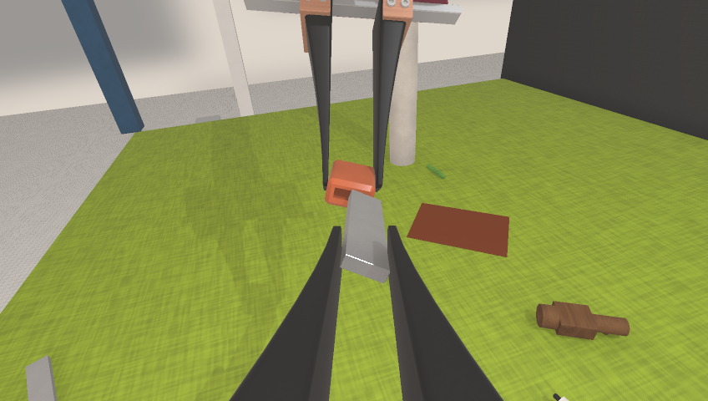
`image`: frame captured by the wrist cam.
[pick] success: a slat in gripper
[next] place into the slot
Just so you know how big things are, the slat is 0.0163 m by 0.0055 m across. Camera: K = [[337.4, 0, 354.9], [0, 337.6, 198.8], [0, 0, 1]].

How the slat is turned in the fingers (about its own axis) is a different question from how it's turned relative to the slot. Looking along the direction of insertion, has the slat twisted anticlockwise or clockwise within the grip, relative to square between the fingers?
clockwise
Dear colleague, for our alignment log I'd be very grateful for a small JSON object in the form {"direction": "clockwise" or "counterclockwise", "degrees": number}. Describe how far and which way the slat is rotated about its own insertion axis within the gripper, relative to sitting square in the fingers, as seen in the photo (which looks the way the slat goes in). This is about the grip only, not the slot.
{"direction": "clockwise", "degrees": 23}
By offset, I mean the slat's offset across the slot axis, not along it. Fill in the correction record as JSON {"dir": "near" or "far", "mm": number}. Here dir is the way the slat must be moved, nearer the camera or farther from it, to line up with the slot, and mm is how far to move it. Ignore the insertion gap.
{"dir": "near", "mm": 1.0}
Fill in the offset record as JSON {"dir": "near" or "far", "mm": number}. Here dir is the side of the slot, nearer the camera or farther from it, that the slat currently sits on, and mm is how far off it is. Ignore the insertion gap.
{"dir": "far", "mm": 1.0}
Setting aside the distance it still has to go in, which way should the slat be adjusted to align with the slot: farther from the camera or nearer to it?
Nearer
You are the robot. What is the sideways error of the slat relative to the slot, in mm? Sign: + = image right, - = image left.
+8.2 mm
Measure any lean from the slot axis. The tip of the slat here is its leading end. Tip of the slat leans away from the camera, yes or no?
Yes
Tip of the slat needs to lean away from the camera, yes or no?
No
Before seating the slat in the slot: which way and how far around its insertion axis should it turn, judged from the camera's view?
counterclockwise 10°
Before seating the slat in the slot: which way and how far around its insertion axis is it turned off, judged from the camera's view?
clockwise 10°
